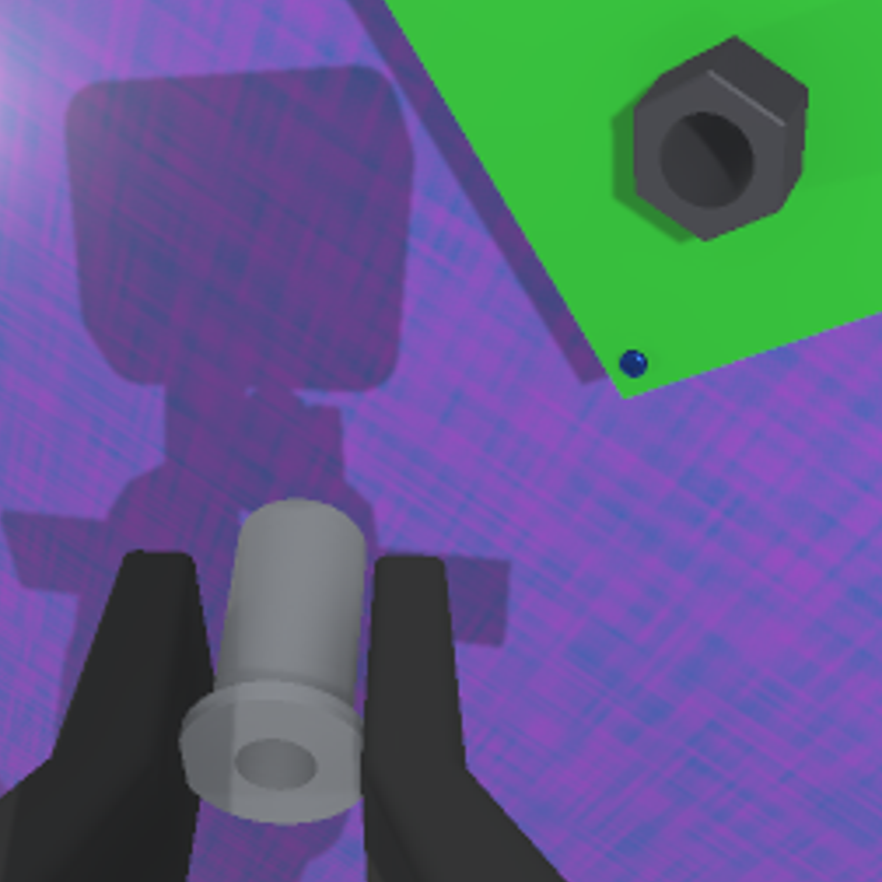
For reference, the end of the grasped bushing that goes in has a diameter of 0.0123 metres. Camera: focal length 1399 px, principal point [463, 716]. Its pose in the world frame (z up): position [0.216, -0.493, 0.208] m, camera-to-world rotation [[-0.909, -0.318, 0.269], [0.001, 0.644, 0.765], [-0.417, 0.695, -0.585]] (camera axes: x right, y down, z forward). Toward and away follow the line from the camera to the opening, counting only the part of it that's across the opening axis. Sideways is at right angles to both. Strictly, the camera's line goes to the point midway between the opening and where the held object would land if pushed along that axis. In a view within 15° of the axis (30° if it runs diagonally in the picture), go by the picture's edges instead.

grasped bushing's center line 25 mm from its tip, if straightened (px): [161, 729]
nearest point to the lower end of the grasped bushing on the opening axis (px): [416, 586]

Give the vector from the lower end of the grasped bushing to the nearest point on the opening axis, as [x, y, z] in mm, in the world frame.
[-12.2, 0.2, 0.0]

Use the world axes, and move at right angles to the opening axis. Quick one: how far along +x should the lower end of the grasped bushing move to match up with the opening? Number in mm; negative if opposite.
-12

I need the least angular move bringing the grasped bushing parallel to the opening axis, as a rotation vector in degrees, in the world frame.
[-1, 24, 0]
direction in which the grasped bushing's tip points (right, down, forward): [0.01, -0.76, 0.65]

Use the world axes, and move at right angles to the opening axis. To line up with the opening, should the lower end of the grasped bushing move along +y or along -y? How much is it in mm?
0 mm
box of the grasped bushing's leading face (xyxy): [238, 499, 366, 593]

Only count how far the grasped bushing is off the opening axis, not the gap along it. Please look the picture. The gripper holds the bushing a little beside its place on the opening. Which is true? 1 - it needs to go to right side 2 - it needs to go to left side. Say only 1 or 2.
1

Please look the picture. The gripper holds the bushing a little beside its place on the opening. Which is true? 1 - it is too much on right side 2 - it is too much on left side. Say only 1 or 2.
2
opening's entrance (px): [706, 161]
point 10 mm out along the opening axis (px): [681, 198]
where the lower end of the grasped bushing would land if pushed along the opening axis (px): [618, 140]
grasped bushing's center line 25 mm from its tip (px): [278, 747]

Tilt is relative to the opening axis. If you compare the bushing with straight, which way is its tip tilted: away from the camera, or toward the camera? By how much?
Away from the camera, 12.6 degrees

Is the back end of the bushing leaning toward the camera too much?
Yes
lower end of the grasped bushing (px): [302, 548]
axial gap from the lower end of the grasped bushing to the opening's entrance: 87 mm

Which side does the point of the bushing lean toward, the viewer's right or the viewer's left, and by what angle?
The viewer's left, 20.9°

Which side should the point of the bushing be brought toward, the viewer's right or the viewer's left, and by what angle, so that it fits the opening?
The viewer's right, 20.9°
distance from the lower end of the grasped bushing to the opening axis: 12 mm
